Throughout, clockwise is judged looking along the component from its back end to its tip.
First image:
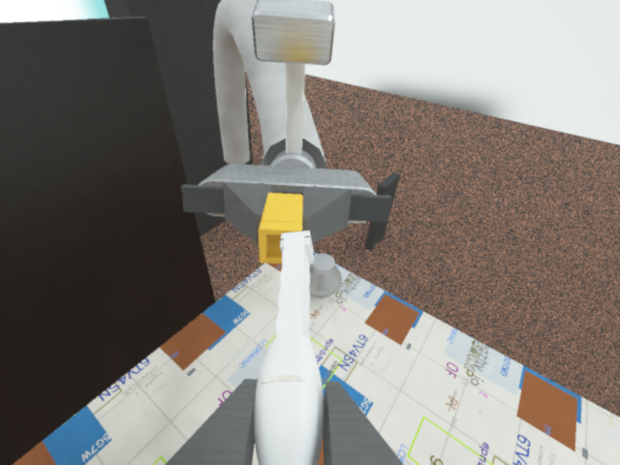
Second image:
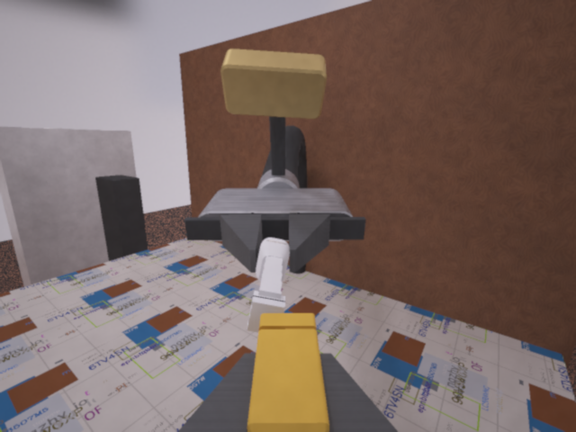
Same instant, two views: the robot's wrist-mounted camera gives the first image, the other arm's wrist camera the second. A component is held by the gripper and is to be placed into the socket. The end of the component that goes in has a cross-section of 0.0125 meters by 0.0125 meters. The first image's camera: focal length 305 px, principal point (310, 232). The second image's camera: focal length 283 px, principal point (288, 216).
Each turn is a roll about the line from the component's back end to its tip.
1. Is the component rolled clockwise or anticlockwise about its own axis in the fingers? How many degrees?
12° anticlockwise
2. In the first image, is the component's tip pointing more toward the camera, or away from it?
away
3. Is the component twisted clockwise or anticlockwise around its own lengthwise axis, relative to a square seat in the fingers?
anticlockwise
